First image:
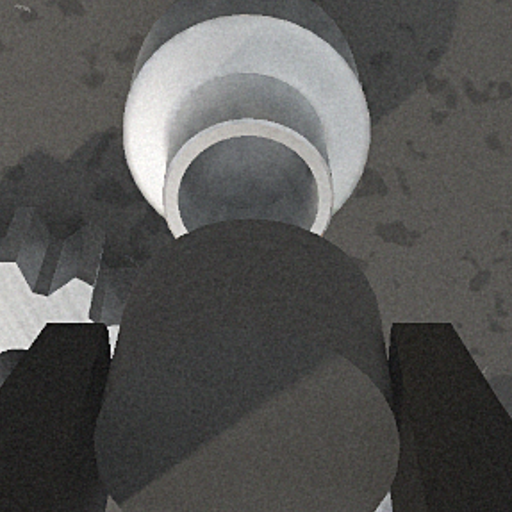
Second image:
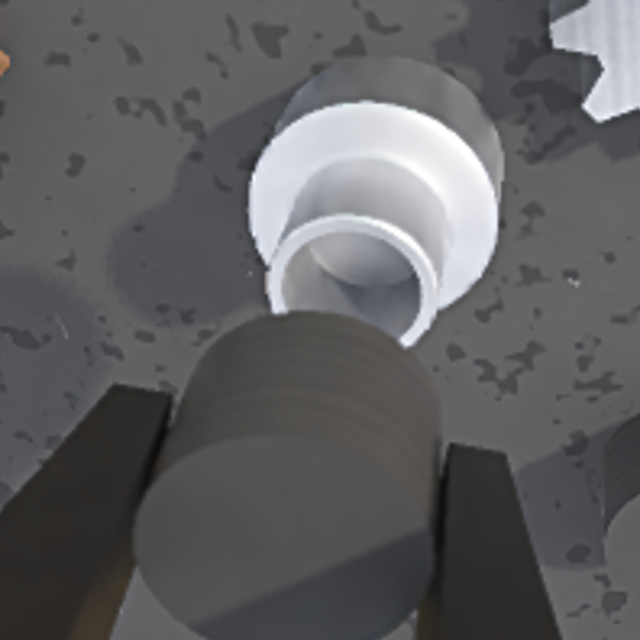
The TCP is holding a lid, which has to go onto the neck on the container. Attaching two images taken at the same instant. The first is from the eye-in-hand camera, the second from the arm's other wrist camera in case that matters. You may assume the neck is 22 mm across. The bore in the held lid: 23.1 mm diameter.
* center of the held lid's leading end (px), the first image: (252, 332)
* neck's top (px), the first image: (248, 202)
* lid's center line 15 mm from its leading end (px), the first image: (248, 422)
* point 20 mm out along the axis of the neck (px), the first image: (250, 283)
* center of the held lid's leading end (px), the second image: (315, 416)
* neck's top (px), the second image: (351, 293)
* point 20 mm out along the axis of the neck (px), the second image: (324, 388)
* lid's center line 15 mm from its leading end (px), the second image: (292, 517)
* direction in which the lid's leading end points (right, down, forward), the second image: [0.00, -0.45, 0.89]
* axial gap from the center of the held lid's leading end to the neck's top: 27 mm
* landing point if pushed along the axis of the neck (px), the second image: (353, 281)
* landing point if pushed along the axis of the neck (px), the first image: (249, 213)
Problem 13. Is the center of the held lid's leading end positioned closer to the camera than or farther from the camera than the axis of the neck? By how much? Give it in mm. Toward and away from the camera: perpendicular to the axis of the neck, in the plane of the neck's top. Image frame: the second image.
closer, 2 mm
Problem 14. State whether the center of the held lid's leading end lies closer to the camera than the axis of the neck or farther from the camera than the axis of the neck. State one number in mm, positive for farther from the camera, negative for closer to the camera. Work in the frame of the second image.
-2
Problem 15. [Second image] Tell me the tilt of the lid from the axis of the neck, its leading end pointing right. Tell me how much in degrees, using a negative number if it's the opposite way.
-2
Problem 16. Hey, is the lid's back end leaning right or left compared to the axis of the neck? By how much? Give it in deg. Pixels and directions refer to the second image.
right, 2°
